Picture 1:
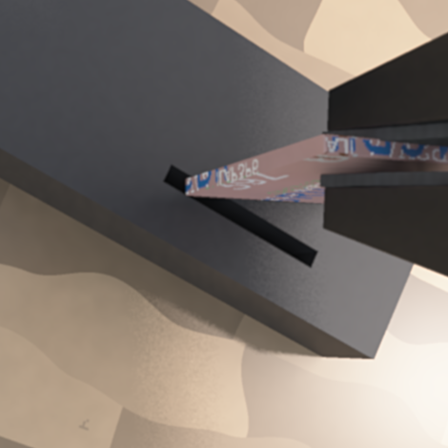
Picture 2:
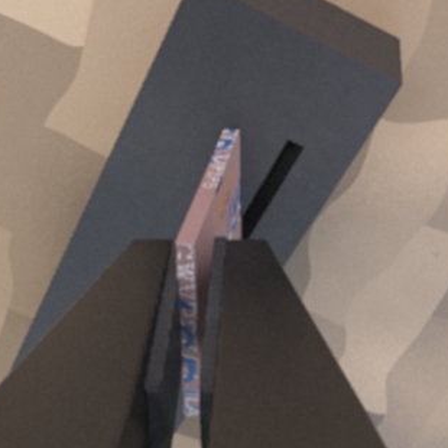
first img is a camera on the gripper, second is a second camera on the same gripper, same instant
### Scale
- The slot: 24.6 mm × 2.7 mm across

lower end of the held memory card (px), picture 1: [265, 192]
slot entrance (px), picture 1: [242, 217]
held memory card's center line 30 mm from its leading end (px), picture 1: [403, 154]
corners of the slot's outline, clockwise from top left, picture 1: [171, 164], [318, 251], [310, 268], [162, 181]
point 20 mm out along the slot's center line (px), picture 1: [312, 202]
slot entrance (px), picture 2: [257, 207]
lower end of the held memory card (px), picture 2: [233, 207]
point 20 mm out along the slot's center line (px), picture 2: [242, 291]
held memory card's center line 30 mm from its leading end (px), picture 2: [192, 325]
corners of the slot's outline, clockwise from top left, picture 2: [287, 138], [304, 147], [229, 270], [214, 262]
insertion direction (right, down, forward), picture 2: [0.09, -0.58, 0.81]
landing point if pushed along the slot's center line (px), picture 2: [235, 195]
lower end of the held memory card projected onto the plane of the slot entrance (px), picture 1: [255, 194]
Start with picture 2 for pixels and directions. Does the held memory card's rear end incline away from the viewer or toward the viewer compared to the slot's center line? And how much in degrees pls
toward, 5°
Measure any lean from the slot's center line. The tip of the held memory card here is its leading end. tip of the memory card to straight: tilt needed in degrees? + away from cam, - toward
-5°
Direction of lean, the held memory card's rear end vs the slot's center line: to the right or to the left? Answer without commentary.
left
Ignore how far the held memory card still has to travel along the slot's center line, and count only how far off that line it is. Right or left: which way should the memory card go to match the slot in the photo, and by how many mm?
Right, 3.4 mm
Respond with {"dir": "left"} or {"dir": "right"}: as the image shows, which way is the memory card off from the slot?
{"dir": "left"}
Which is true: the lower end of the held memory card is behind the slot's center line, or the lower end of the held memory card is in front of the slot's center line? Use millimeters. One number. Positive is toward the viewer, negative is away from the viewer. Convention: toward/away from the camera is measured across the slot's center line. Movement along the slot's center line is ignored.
1.3
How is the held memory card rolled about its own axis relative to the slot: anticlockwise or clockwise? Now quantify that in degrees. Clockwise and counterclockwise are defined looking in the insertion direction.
anticlockwise, 27°
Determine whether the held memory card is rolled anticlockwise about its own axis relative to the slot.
yes
